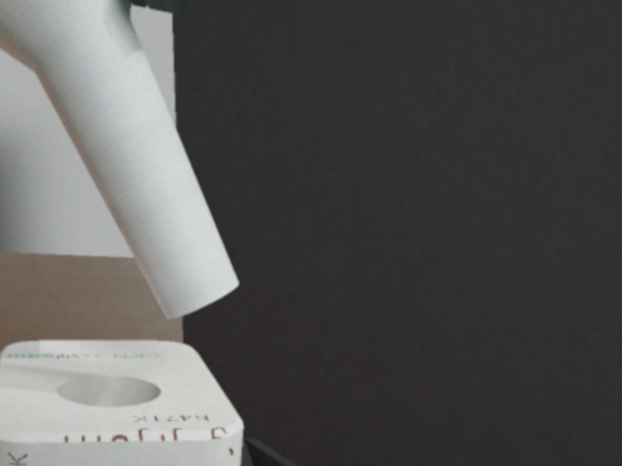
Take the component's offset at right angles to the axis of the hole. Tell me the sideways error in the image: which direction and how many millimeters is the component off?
Right, 10.0 mm
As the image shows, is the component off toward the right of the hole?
Yes
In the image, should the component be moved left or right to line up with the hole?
Left
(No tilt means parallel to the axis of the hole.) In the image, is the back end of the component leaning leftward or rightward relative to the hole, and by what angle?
Leftward, 28°
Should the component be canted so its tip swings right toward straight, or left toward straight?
Left
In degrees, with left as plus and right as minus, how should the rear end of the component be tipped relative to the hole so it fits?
-28°
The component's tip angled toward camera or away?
toward
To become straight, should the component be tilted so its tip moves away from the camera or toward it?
It should be tilted so its tip moves away from the camera.
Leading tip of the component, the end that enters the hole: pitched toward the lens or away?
Toward the lens
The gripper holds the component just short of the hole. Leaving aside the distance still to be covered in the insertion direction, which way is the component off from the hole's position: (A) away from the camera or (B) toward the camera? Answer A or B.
B
